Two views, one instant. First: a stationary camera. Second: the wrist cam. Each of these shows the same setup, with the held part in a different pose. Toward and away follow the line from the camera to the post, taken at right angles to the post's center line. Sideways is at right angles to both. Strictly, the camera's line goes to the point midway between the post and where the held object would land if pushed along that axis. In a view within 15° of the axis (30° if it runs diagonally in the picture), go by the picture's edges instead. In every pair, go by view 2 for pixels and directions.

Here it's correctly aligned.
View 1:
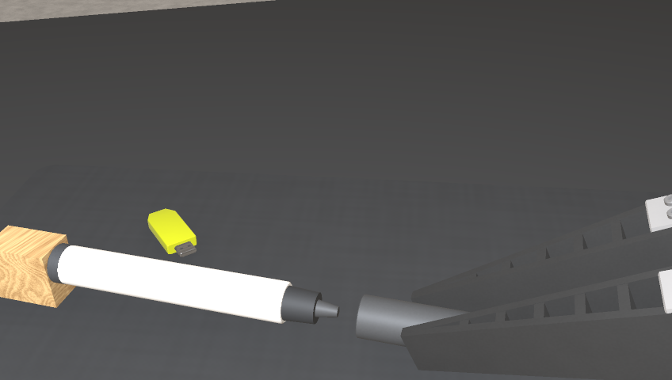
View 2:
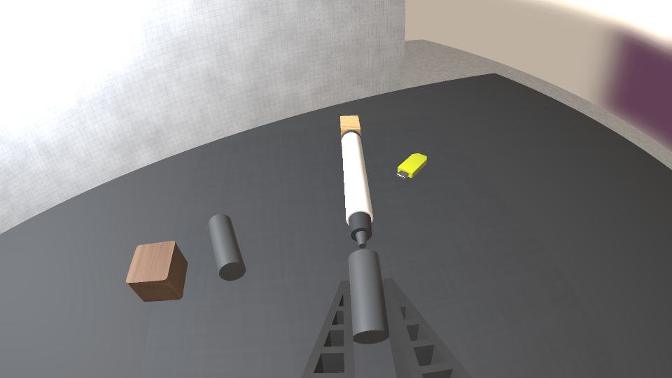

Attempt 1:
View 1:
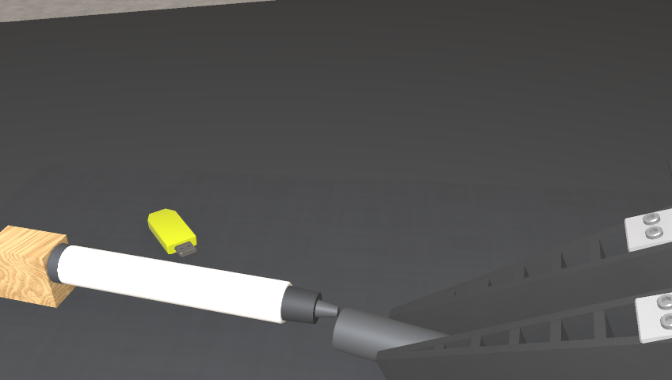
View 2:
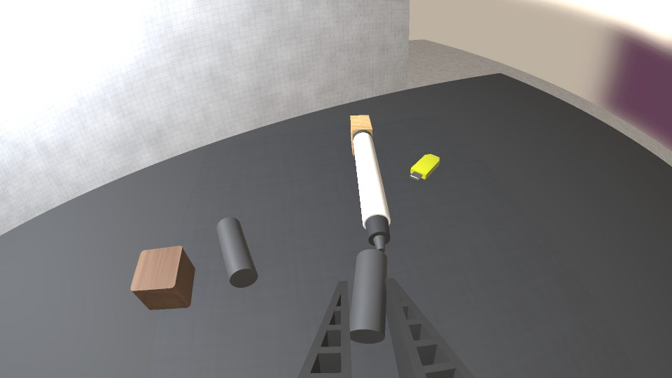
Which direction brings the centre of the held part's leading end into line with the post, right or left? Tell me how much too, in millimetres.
5.4 mm right

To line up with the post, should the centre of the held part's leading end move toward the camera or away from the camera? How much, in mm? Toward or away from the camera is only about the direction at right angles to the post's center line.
2.7 mm toward
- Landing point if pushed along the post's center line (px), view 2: (371, 255)
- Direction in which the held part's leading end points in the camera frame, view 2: [0.13, -0.61, 0.78]

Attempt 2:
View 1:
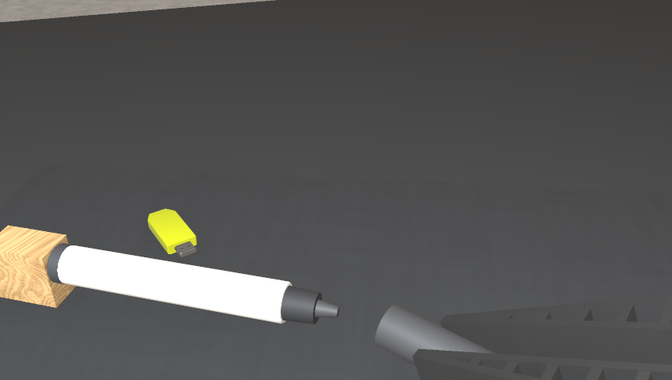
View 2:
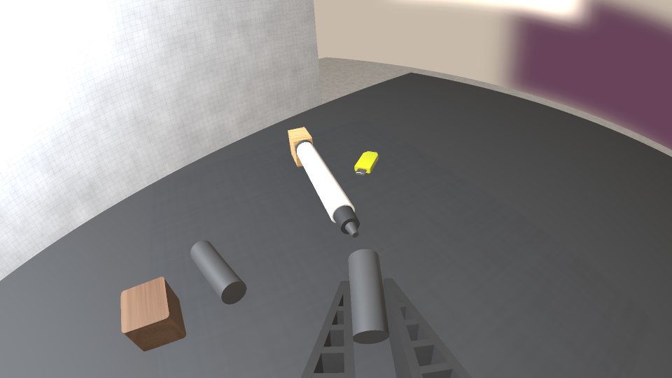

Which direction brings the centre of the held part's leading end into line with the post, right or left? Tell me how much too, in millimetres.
2.7 mm right

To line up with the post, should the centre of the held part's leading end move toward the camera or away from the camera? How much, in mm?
1.7 mm away
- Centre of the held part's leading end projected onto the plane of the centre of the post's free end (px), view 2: (350, 235)
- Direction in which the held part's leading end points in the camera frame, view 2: [-0.01, -0.63, 0.78]

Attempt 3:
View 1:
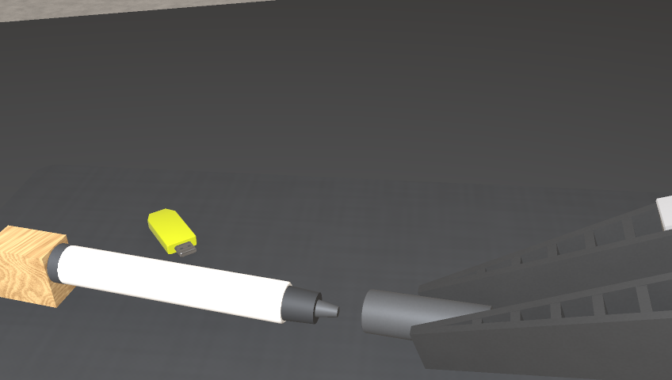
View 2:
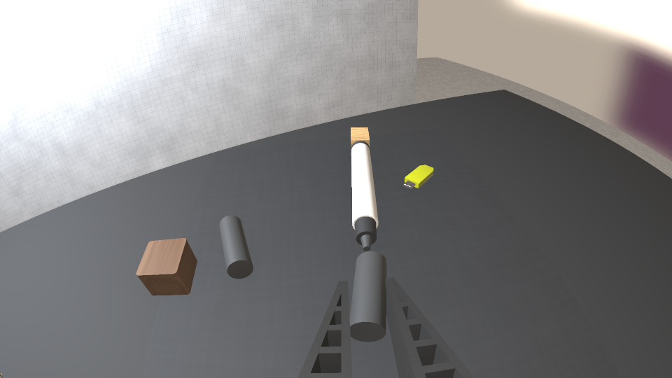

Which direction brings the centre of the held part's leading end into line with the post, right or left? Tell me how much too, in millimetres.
2.1 mm left

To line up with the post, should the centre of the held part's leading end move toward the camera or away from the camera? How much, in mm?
1.2 mm away
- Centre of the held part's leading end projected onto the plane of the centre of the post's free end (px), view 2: (370, 247)
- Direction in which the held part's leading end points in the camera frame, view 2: [0.13, -0.49, 0.86]

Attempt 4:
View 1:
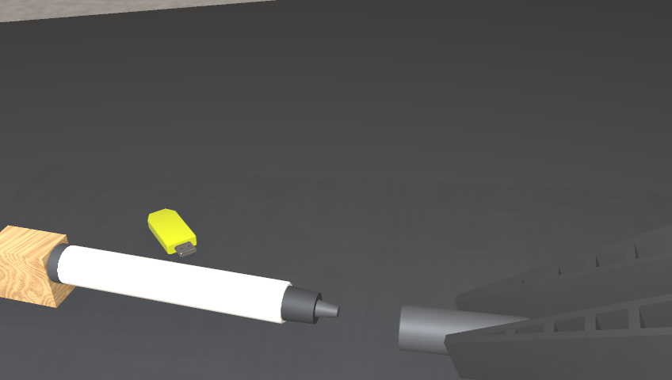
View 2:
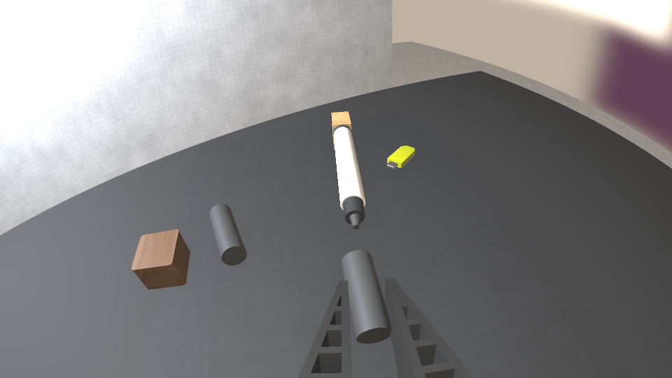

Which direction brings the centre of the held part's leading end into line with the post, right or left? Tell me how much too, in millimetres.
2.3 mm right
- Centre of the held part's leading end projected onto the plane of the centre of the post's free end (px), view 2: (352, 227)
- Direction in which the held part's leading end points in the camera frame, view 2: [-0.13, -0.59, 0.80]

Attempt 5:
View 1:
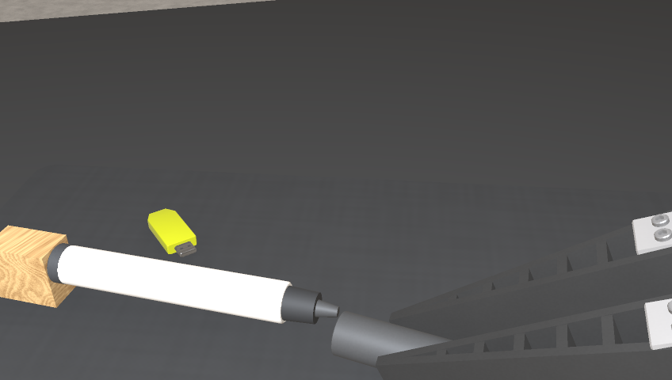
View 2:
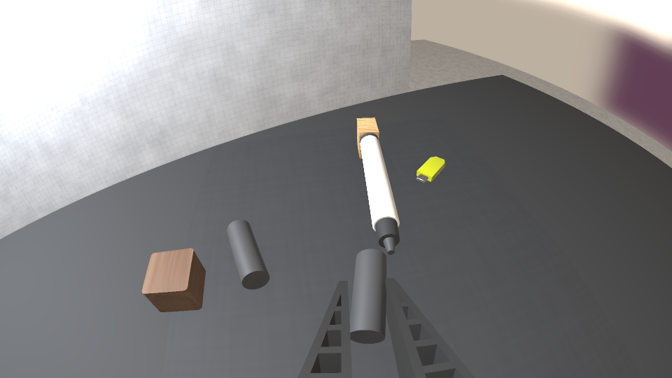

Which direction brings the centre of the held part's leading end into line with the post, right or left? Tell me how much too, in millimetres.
11.0 mm right
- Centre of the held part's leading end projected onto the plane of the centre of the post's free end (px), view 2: (370, 253)
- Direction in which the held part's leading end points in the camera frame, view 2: [0.12, -0.62, 0.77]
